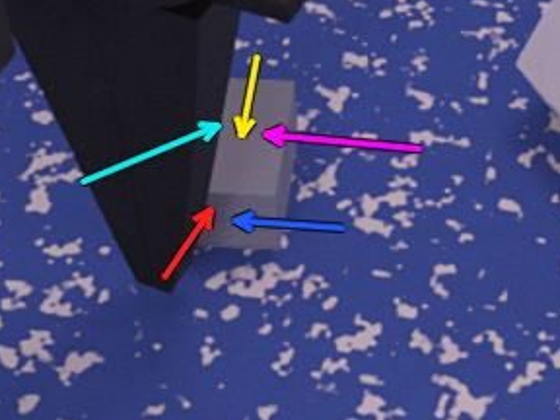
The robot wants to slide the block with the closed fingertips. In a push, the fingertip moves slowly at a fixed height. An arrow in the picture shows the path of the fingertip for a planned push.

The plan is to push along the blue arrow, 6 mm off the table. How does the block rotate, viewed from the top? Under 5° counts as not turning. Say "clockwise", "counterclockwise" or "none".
clockwise
